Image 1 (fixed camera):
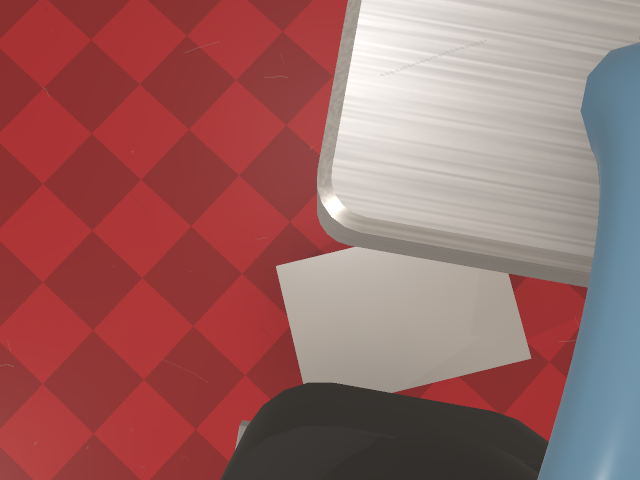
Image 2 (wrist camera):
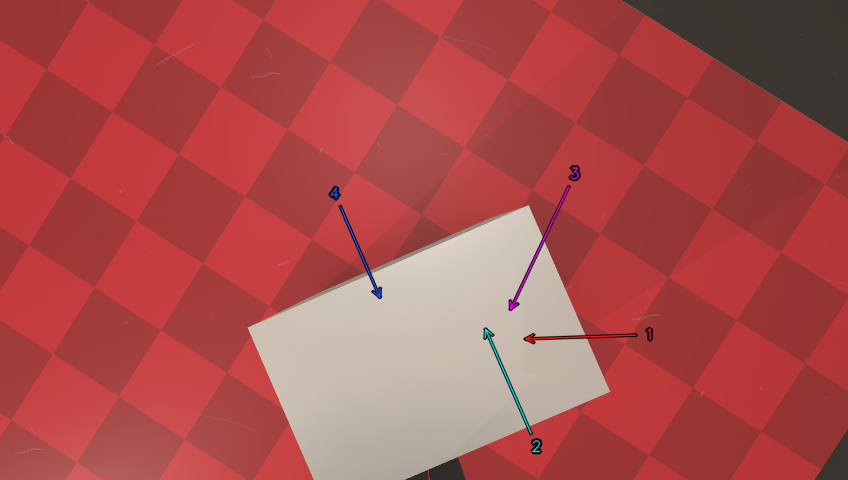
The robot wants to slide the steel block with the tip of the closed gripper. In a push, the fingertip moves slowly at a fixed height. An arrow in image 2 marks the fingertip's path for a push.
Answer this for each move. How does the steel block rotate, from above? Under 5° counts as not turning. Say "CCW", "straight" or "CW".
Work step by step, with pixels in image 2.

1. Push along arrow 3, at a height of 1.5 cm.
Center of mass: [428, 329]
Path: [568, 186] to [510, 309]
Looking along the push, its line passes 2.8 cm left of the center of mass.
Pushing on the left turns it clockwise.
Answer: CW
